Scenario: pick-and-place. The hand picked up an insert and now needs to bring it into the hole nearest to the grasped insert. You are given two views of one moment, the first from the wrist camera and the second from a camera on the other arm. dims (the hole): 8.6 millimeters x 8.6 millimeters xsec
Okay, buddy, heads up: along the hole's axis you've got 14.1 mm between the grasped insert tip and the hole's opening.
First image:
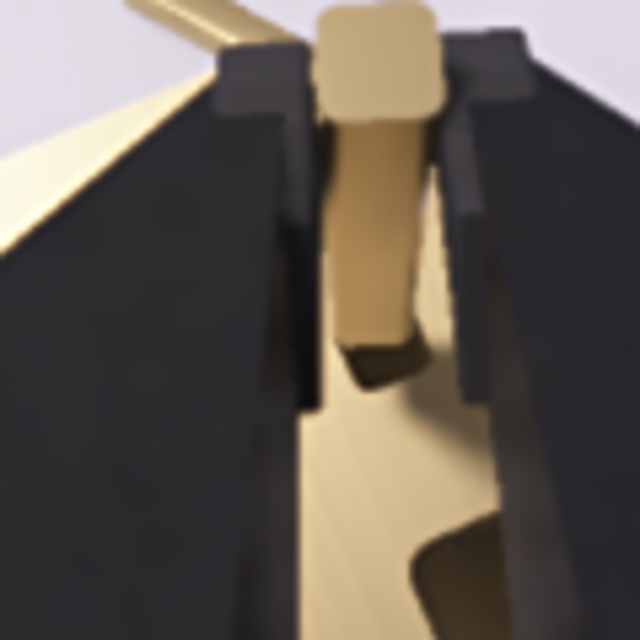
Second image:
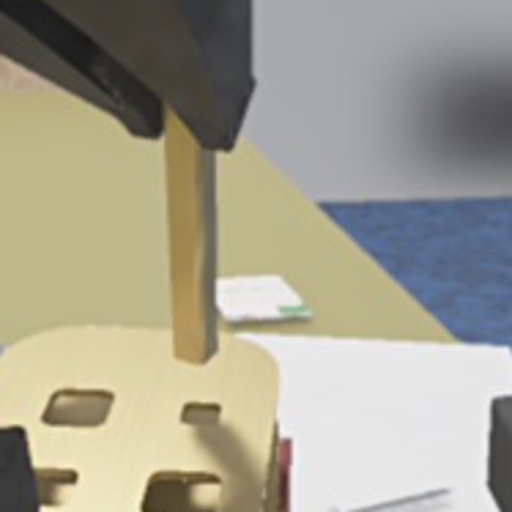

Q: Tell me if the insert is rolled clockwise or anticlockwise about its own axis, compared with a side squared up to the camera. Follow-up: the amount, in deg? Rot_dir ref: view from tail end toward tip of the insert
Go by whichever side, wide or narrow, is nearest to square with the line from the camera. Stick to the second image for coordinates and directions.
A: Unclear from this view: probably between 41.0° clockwise and 10.0° clockwise. A closer look or another angle would help.

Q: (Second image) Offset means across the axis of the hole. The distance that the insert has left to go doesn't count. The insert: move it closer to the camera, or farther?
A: Closer

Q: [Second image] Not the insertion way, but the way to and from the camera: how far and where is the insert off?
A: 1.3 mm too far from the camera

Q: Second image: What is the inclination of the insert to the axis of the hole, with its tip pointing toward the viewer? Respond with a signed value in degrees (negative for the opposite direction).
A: 0.2

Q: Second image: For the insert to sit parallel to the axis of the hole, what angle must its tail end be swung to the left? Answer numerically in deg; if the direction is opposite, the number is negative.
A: 1.5

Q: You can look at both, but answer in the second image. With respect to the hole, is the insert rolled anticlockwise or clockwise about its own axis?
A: clockwise

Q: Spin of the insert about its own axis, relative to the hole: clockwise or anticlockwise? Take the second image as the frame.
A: clockwise

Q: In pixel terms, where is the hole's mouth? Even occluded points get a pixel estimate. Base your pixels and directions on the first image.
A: (382, 342)

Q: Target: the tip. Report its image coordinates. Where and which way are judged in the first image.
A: (370, 304)

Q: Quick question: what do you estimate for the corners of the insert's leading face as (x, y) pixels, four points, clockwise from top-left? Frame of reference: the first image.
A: (328, 267), (409, 262), (414, 342), (332, 346)

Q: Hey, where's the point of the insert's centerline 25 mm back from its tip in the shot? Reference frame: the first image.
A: (373, 234)

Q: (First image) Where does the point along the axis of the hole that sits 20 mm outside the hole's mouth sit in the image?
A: (380, 300)

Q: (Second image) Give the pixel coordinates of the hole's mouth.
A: (200, 413)

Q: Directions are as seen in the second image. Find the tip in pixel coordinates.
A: (196, 353)

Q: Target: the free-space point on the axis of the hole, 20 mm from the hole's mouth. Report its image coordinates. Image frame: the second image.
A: (196, 332)

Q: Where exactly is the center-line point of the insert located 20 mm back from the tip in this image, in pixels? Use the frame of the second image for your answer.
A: (193, 264)

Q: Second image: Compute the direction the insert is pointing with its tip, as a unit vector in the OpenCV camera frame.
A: [0.00, 0.79, 0.62]

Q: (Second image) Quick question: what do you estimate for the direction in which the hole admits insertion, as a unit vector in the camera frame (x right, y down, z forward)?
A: [0.03, 0.78, 0.62]

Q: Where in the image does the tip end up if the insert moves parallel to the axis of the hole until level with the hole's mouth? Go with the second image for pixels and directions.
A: (199, 410)

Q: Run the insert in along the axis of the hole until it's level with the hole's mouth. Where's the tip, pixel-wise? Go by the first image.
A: (372, 334)
